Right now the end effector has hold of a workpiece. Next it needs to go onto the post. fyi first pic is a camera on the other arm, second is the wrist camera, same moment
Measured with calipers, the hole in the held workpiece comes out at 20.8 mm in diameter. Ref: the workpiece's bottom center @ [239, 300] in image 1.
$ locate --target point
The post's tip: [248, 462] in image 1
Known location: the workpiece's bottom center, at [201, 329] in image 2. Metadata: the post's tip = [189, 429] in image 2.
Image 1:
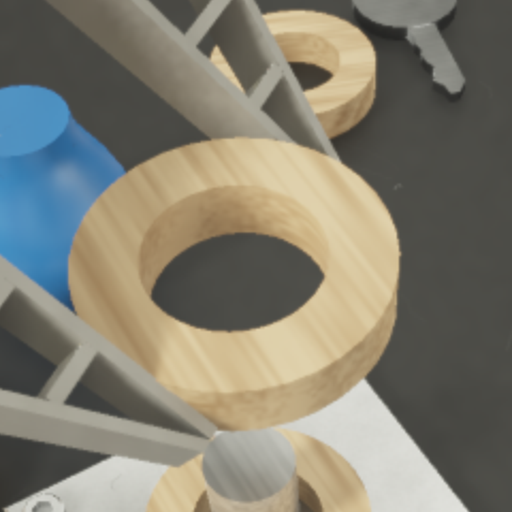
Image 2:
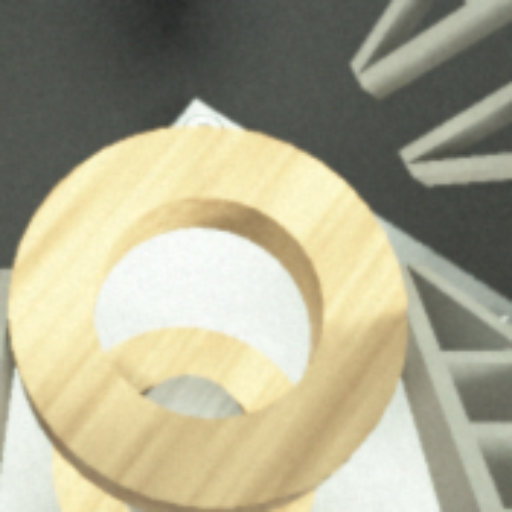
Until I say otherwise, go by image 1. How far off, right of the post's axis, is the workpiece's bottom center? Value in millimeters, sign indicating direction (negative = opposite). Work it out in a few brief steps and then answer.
Bottom at [239, 300], post at [248, 462]
Gap along the axis ≈ 34.3 mm
Pushed straight on, it lands at [262, 466]
Its miss has a component of 13.3 px right
Scale that way ≈ 7.02 px/mm
Offset = 13.3 / 7.02 = 1.9 mm
Final answer: 1.9
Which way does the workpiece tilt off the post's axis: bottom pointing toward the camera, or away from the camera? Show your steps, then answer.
If it were straight, the workpiece would be seen about 43° from end-on
It's seen about 40° from end-on
Its tail end leans 43 - 40 = 3° toward the camera, so its bottom points away from the camera
Final answer: Away
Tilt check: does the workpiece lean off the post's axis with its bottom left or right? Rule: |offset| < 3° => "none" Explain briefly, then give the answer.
Bottom at [239, 300]
10 mm back along its center line: [231, 239]
If it were straight, that would be at [231, 236]
The difference has a component of 0.1 px left
At about 9.43 px/mm, that's 0.1 / 9.43 = 0.0 mm
Its tail end leans asin(0.0 / 10) = 0° that way
Final answer: none
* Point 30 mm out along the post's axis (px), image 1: [226, 321]
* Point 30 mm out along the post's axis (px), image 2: [201, 363]
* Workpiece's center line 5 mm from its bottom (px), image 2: [206, 312]
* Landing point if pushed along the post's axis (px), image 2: [188, 411]
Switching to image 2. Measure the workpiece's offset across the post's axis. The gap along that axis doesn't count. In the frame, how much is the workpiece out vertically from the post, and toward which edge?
2.1 mm, toward the top edge
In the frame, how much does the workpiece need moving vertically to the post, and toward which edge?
2.1 mm, toward the bottom edge
